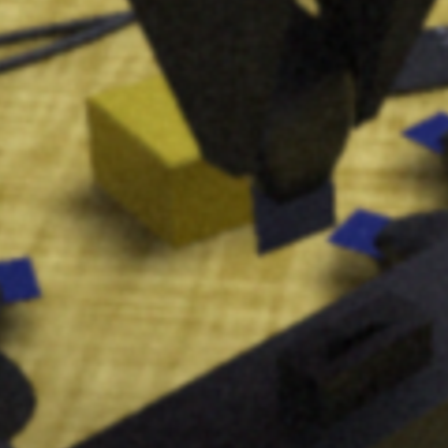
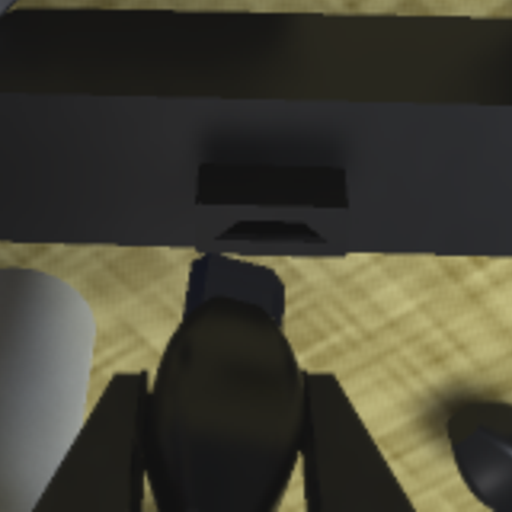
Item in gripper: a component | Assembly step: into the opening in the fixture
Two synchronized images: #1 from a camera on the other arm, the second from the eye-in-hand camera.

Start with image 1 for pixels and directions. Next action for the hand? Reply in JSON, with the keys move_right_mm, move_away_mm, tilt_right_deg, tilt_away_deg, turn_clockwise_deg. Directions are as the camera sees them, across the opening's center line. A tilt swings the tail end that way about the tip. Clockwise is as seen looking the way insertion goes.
{"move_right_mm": 7.4, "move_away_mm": -2.2, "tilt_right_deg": 3, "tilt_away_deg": 2, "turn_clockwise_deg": -13}
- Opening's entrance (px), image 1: (356, 335)
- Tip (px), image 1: (294, 239)
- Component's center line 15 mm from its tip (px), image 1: (285, 126)
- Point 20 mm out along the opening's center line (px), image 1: (359, 190)
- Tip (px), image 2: (240, 265)
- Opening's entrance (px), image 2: (271, 231)
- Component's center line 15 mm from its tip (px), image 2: (227, 387)
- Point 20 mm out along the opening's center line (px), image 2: (272, 377)
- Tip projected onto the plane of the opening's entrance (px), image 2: (242, 187)
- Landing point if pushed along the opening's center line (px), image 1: (294, 324)

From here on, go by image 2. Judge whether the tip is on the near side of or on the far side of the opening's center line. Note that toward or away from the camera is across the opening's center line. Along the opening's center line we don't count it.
Near side
